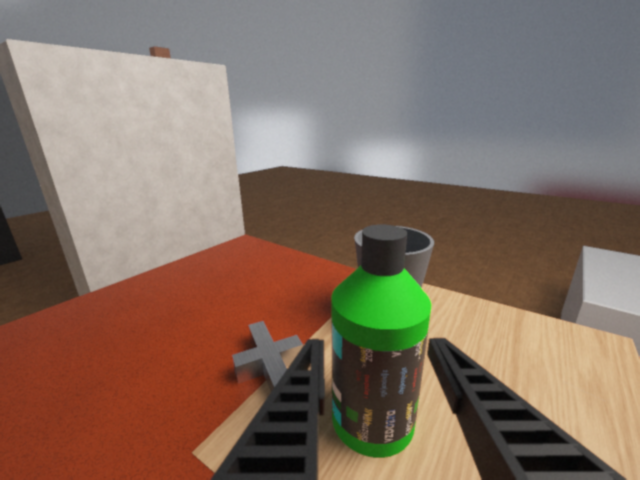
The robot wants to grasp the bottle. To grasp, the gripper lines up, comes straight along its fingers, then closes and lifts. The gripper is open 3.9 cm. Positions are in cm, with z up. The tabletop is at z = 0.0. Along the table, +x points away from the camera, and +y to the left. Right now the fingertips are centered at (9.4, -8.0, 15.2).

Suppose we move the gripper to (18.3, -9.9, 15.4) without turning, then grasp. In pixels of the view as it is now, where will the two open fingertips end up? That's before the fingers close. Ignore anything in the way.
(352, 247) and (413, 247)

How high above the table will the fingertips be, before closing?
15.4 cm

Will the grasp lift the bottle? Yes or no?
Yes
